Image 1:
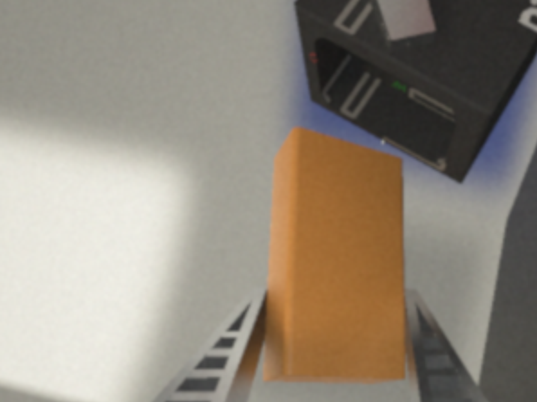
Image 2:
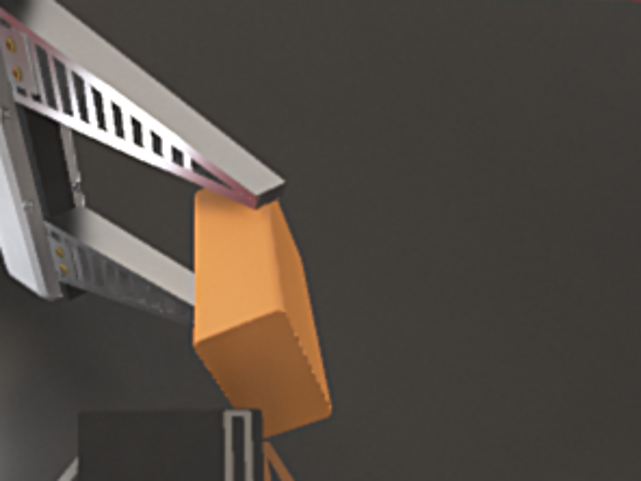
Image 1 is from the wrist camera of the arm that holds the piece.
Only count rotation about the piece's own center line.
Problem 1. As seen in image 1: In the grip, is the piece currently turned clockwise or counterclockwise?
clockwise

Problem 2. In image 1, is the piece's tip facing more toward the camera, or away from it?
away

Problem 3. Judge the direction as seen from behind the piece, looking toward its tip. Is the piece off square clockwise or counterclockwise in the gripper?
clockwise
